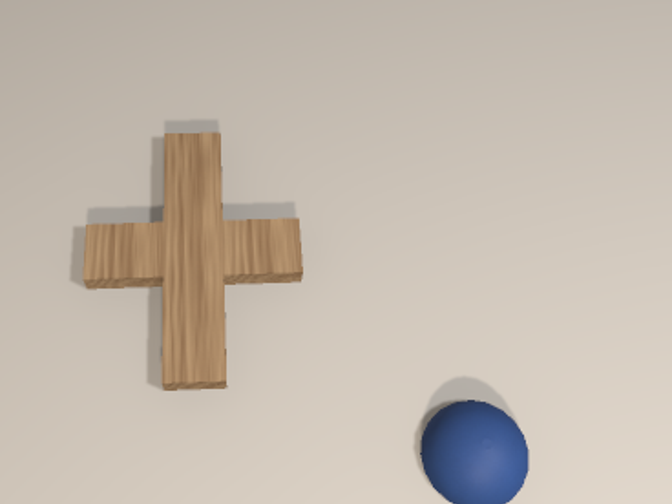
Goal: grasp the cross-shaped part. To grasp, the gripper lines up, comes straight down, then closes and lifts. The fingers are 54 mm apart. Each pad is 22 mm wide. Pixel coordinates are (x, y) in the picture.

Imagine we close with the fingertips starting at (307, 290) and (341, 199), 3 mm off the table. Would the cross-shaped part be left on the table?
Yes.
